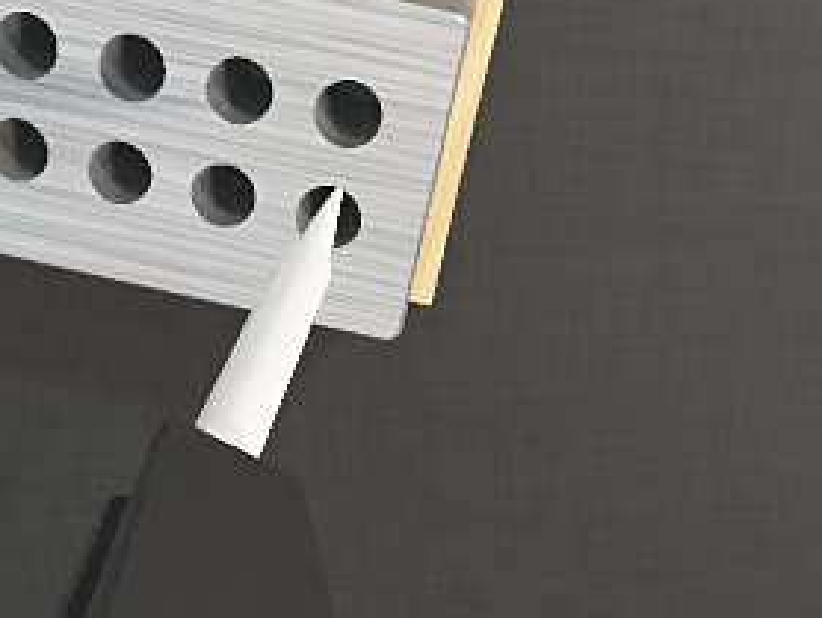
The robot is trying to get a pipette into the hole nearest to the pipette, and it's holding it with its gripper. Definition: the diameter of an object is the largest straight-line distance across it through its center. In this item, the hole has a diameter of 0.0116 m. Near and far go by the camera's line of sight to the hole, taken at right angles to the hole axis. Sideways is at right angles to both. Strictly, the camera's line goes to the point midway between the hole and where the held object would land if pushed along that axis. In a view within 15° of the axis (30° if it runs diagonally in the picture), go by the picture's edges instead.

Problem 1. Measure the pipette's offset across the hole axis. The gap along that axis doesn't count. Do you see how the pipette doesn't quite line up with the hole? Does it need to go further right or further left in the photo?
It needs to go further left.
